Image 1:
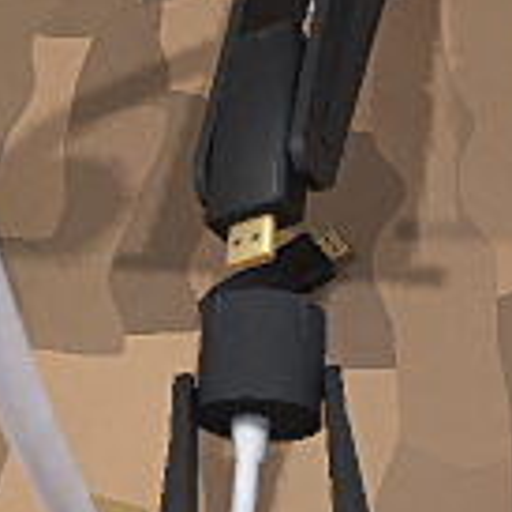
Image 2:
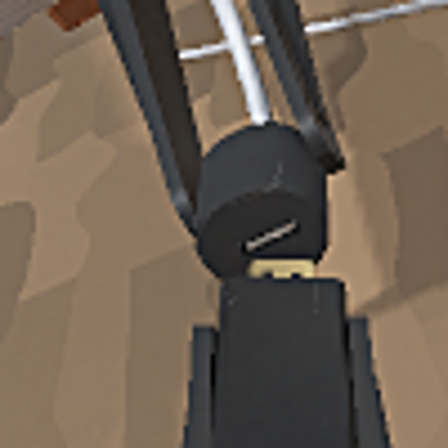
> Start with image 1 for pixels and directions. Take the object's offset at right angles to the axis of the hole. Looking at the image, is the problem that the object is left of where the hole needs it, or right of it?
It's left of it.
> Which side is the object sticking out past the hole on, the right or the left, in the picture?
left
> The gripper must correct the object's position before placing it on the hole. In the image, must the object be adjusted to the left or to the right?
To the right
